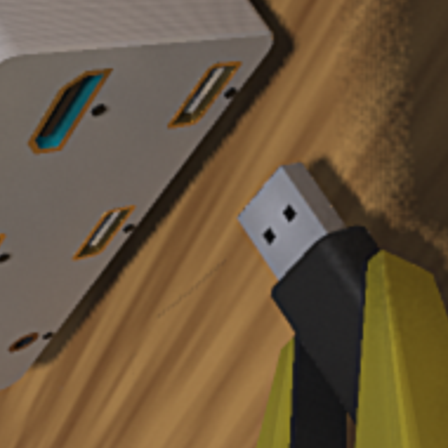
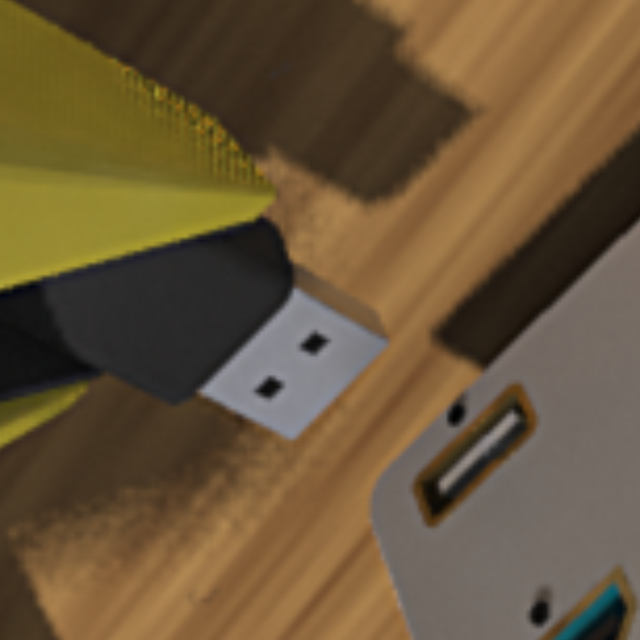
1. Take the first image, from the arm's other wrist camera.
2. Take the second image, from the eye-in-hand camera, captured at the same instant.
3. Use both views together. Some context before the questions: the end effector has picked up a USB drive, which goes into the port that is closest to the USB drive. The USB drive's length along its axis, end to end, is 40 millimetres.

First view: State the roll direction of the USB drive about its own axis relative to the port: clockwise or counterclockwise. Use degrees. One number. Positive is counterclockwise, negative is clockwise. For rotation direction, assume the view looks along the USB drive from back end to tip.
0
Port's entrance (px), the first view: [203, 95]
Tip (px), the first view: [268, 189]
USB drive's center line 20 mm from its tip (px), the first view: [347, 306]
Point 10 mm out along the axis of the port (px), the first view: [240, 149]
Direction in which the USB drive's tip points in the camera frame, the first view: [-0.54, -0.80, 0.24]
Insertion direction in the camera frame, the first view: [-0.54, -0.80, 0.24]
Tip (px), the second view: [336, 376]
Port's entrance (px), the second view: [474, 455]
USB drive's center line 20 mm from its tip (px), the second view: [149, 272]
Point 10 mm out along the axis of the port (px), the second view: [395, 410]
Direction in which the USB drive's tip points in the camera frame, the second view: [0.61, 0.50, 0.62]
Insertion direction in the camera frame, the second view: [0.61, 0.50, 0.62]
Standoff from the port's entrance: 17.1 mm
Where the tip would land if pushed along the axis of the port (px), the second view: [474, 453]
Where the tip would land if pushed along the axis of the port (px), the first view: [204, 95]
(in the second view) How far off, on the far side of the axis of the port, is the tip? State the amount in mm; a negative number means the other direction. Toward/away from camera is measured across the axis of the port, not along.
0.1
